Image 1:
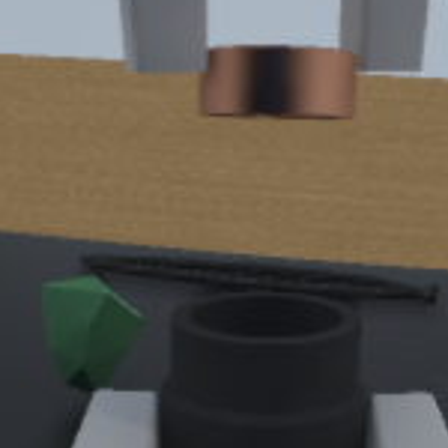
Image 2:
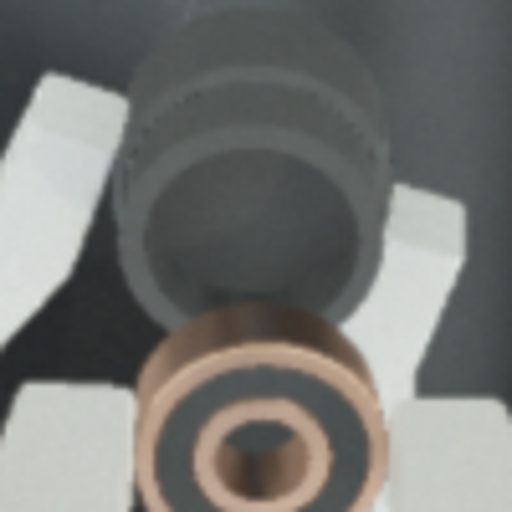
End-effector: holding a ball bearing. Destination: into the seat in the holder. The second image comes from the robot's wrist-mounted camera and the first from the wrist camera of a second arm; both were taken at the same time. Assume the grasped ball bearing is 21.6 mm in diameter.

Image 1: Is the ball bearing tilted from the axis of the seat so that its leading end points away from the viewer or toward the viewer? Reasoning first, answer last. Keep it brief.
If it were straight, the ball bearing would be seen about 84° from end-on
It's seen about 92° from end-on
Its rear end leans 92 - 84 = 8° away from the viewer, so its leading end points toward the viewer
Final answer: toward
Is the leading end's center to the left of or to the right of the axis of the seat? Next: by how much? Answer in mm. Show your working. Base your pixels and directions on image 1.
Leading end at (277, 116), seat at (266, 315)
Gap along the axis ≈ 28.4 mm
Pushed straight in, it lands at (273, 317)
Its miss has a component of 7.2 px to the right
Scale that way ≈ 7.11 px/mm
Offset = 7.2 / 7.11 = 1.0 mm
Final answer: 1.0 mm right
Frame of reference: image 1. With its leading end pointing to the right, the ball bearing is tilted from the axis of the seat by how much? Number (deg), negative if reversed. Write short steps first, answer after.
Leading end at (277, 116)
10 mm back along its center line: (278, 43)
If it were straight, that would be at (278, 43)
The difference has a component of 0.6 px to the right
At about 7.33 px/mm, that's 0.6 / 7.33 = 0.1 mm
Its rear end leans asin(0.1 / 10) = 1° that way, so its leading end points to the left
Final answer: -1
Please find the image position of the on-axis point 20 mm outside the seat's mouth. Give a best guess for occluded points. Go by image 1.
(268, 176)
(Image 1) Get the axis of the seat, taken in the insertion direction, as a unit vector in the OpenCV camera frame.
[-0.01, 1.00, 0.07]
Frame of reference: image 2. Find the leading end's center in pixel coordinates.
(256, 413)
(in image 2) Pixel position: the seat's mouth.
(251, 244)
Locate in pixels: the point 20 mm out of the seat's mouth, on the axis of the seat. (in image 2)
(250, 350)
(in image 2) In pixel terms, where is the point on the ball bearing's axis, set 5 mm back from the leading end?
(259, 440)
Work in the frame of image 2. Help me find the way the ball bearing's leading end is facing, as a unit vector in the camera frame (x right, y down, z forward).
[-0.03, -0.18, 0.98]
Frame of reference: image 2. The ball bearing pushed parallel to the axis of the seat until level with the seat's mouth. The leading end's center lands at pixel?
(257, 254)
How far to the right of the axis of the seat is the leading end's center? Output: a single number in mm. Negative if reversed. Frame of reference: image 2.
0.6
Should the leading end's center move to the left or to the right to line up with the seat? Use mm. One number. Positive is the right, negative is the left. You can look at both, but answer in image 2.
-0.6
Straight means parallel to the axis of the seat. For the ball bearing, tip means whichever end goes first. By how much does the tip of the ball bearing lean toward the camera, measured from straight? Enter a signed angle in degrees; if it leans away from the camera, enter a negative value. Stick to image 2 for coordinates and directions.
-7°
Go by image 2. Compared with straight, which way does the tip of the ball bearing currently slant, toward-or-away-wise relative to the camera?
Away from the camera
